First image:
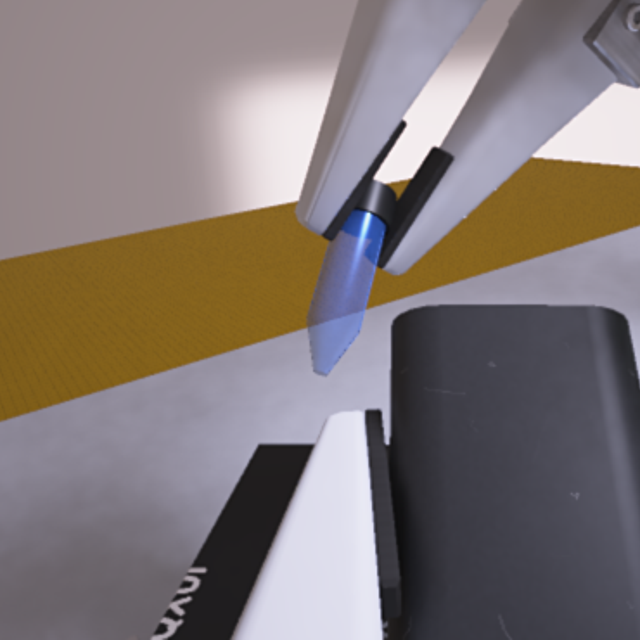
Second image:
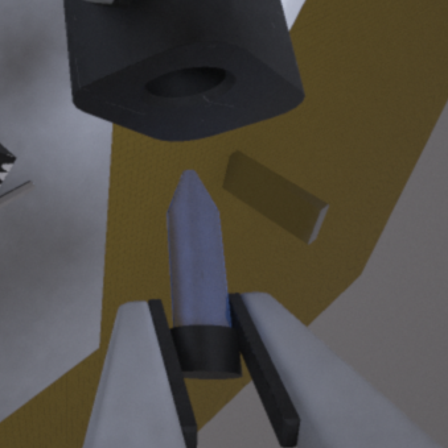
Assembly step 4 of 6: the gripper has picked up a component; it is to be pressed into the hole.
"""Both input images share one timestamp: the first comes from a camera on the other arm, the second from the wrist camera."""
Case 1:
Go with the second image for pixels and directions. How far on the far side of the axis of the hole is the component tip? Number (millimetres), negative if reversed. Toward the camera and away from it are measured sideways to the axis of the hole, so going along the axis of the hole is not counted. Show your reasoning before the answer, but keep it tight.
The second image: tip at [189, 172], hole at [186, 88]
The first image: tip at [320, 373], hole at [539, 336]
Let g be the gap along the axis, d the offset away from the second image's camera, and s the offset to the right in the second image
s ≈ -1.7 mm
In the second image it looks 15.6 mm out along the axis: 0.92 g + 0.39 d = 15.6
In the first image it looks -35.2 mm across the axis (right is positive): -0.96 d - 0.29 s = -35.2
Solving: g = 1.2 mm, d = 37.2 mm
Final answer: 37.2

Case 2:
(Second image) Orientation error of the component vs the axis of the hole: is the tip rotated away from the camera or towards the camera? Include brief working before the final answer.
If it were straight, the component would be seen about 75° from end-on
It's seen about 65° from end-on
Its back end leans 75 - 65 = 10° towards the camera, so its tip points away from the camera
Final answer: away

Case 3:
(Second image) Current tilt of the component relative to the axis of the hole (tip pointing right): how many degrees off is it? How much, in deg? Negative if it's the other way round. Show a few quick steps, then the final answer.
Tip at [189, 172]
30 mm back along its center line: [203, 339]
If it were straight, that would be at [216, 341]
The difference has a component of 12.7 px left
At about 6.19 px/mm, that's 12.7 / 6.19 = 2.1 mm
Its back end leans asin(2.1 / 30) = 4° that way, so its tip points right
Final answer: 4
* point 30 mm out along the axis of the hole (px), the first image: [519, 160]
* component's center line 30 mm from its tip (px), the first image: [362, 217]
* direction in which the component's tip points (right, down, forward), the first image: [-0.23, 0.81, -0.54]
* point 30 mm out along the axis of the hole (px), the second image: [229, 339]
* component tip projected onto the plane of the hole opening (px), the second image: [188, 166]
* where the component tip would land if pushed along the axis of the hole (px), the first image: [319, 380]

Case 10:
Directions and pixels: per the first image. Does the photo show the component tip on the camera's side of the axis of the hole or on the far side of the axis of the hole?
far side

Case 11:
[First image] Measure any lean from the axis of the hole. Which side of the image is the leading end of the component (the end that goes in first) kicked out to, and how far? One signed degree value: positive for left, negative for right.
11°

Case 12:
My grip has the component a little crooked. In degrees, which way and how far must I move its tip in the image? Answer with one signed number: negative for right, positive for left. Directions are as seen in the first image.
-11°
